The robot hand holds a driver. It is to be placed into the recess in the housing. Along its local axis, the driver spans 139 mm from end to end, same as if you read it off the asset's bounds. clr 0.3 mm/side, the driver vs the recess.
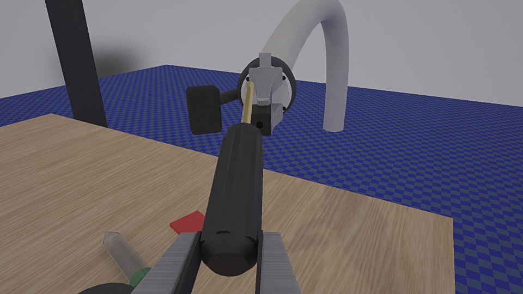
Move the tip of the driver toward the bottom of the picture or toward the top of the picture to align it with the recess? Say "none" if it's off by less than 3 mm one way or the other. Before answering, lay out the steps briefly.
Tip at [250, 84], recess at [259, 124]
Gap along the axis ≈ 7.2 mm
Pushed straight in, it lands at [251, 83]
Its miss has a component of 41.8 px toward the top of the picture
Scale that way ≈ 1.38 px/mm
Offset = 41.8 / 1.38 = 30.3 mm
Final answer: down

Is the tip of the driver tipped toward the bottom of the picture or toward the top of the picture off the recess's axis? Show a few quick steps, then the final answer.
Tip at [250, 84]
50 mm back along its center line: [245, 121]
If it were straight, that would be at [244, 98]
The difference has a component of 24.1 px toward the bottom of the picture
At about 1.82 px/mm, that's 24.1 / 1.82 = 13.2 mm
Its rear end leans asin(13.2 / 50) = 15° that way, so its tip points toward the top of the picture
Final answer: up

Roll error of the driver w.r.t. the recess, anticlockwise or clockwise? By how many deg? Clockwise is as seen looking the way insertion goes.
Can't tell exactly from this view: probably between 15 deg clockwise and 20 deg anticlockwise. A closer look or another angle would help.

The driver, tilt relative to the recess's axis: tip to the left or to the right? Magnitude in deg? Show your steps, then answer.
Tip at [250, 84]
50 mm back along its center line: [245, 121]
If it were straight, that would be at [244, 98]
The difference has a component of 1.0 px to the right
At about 1.85 px/mm, that's 1.0 / 1.85 = 0.5 mm
Its rear end leans asin(0.5 / 50) = 1° that way, so its tip points to the left
Final answer: 1 deg left
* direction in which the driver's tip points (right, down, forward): [0.03, -0.58, 0.82]
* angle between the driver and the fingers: 15 deg
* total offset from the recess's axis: 30.9 mm
